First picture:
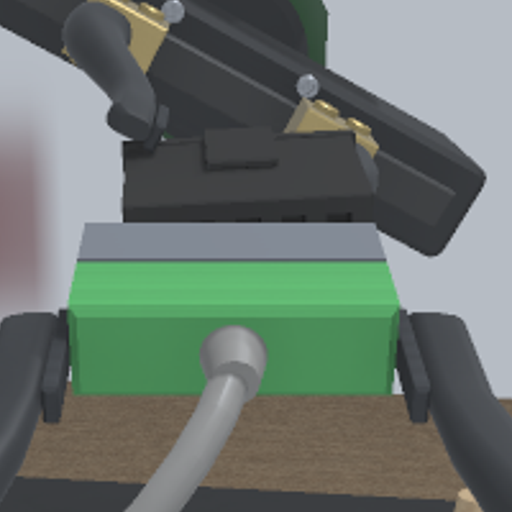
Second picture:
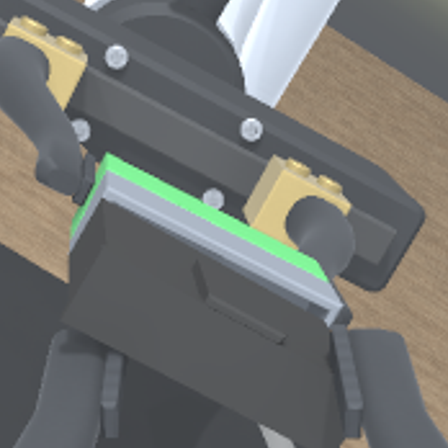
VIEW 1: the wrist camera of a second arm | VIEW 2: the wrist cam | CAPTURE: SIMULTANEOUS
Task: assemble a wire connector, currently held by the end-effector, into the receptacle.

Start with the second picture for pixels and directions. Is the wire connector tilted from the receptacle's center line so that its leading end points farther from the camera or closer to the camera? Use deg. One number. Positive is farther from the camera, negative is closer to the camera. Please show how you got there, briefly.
If it were straight, the wire connector would be seen about 18° from end-on
It's seen about 19° from end-on
Its rear end leans 19 - 18 = 1° farther from the camera, so its leading end points closer to the camera
Final answer: -1
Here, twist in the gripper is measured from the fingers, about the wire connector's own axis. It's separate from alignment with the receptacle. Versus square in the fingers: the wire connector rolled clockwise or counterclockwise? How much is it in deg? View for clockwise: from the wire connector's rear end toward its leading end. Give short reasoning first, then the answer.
Across its leading end, its midline runs from (182, 315) to (216, 260)
Square in the fingers, that would run from (199, 319) to (199, 256)
So it's rolled about 31° clockwise
Final answer: Clockwise, 31°
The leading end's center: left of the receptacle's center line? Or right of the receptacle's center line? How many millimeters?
Left, 1.2 mm
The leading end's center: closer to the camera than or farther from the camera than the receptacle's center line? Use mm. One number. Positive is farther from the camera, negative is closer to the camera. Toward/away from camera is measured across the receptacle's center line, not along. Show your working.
The second picture: leading end at (199, 288), receptacle at (208, 285)
The first picture: leading end at (248, 229), receptacle at (229, 263)
Let g be the gap along the axis, d the offset away from the second picture's camera, and s the offset to the right in the second picture
s ≈ -1.2 mm
In the second picture it looks 0.1 mm out along the axis: 0.3 g + 0.95 d + 0.01 s = 0.1
In the first picture it looks 4.4 mm out along the axis: 0.42 g - 0.64 d + 0.65 s = 4.4
Solving: g = 8.4 mm, d = -2.5 mm
Final answer: -2.5
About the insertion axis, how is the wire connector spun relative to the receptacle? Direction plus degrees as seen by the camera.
CW 3°
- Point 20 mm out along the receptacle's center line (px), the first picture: (227, 204)
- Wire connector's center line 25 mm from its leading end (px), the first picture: (238, 164)
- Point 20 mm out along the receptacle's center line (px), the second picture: (221, 333)
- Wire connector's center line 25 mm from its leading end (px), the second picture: (221, 358)
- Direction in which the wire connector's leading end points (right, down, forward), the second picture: [-0.11, -0.37, 0.92]
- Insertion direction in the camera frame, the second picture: [-0.09, -0.35, 0.93]
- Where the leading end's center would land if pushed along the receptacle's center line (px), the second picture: (194, 269)
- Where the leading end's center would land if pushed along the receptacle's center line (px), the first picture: (250, 256)
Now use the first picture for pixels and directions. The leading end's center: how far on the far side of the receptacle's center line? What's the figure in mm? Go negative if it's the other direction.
-0.9
